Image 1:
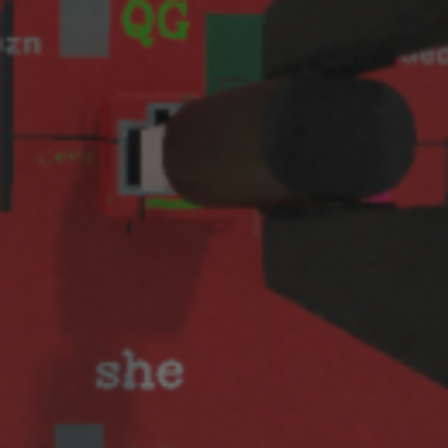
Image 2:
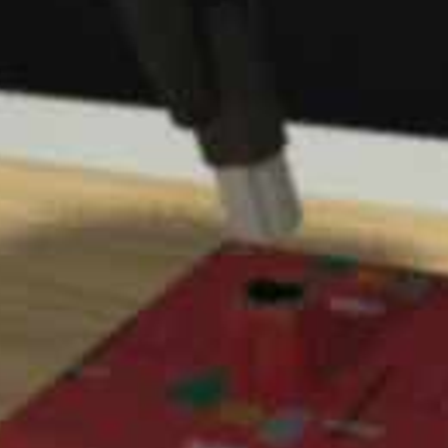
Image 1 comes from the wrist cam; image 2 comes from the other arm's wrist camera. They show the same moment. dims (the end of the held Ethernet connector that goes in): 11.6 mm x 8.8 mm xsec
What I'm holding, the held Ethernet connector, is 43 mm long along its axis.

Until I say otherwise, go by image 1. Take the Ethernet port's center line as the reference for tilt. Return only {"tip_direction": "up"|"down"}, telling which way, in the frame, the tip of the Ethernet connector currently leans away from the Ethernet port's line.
{"tip_direction": "down"}
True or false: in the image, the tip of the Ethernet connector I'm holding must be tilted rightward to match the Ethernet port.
True
